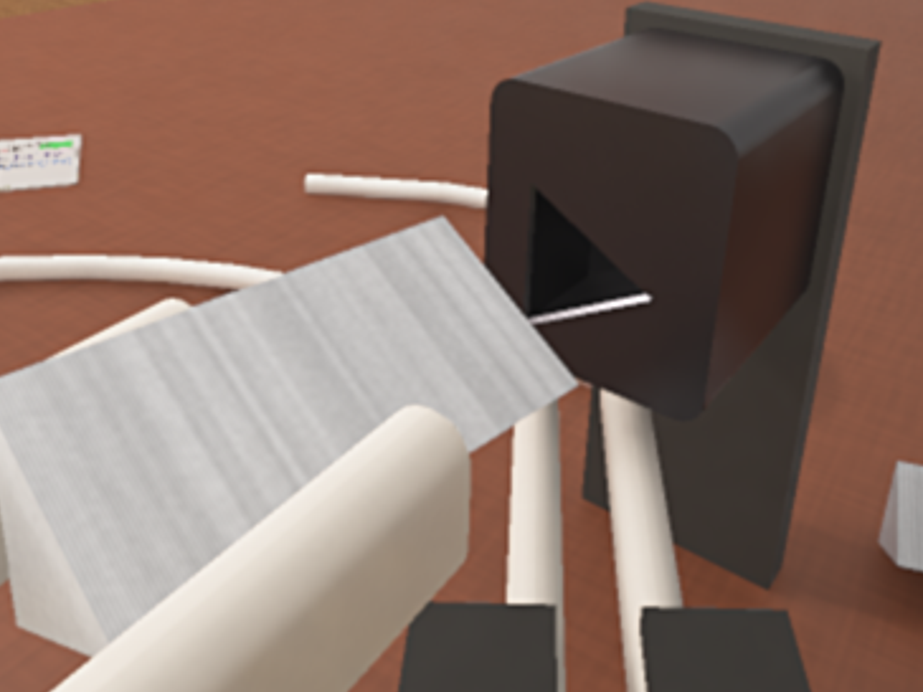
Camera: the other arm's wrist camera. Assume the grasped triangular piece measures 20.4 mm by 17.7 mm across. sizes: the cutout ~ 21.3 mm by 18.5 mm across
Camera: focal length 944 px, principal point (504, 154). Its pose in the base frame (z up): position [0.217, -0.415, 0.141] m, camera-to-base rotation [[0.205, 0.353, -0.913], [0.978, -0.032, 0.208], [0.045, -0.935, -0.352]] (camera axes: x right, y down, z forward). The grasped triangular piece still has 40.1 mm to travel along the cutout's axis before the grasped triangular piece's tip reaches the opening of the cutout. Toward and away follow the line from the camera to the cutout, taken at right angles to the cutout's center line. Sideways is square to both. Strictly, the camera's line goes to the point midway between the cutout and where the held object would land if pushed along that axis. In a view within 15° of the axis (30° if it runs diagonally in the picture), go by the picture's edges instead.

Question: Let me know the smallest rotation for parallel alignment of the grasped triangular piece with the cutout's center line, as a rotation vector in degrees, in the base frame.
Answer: [0, 0, 8]
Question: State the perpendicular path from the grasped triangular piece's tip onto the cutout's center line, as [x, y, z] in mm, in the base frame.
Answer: [-10.2, -9.6, -14.0]
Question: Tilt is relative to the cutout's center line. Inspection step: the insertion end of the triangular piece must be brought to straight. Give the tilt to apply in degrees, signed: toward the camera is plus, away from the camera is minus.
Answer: -5°
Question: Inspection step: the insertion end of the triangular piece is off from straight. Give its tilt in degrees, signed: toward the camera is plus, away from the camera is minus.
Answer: 5°
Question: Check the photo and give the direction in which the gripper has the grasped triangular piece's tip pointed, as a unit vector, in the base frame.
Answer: [-0.58, 0.82, -0.01]
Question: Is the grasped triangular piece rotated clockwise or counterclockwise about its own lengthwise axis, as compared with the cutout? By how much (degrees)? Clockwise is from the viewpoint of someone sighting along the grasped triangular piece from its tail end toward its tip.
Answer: 0°
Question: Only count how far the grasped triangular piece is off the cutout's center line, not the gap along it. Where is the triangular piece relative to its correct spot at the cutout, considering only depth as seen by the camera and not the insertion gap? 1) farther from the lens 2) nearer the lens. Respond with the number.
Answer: 2
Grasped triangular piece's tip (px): (482, 332)
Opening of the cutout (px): (565, 269)
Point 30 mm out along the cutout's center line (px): (432, 361)
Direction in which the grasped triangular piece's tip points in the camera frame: [0.68, -0.22, 0.70]
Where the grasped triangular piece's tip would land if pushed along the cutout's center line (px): (666, 204)
